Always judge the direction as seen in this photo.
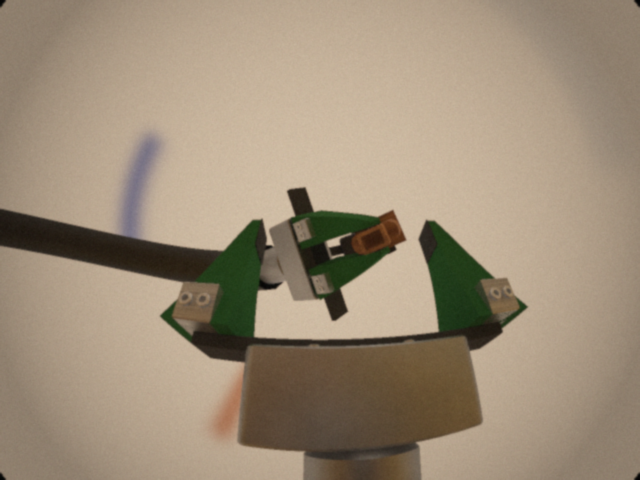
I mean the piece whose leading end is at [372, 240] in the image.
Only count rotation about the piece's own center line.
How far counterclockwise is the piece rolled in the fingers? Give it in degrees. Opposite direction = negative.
6
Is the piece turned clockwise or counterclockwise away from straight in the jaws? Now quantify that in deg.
6 deg counterclockwise
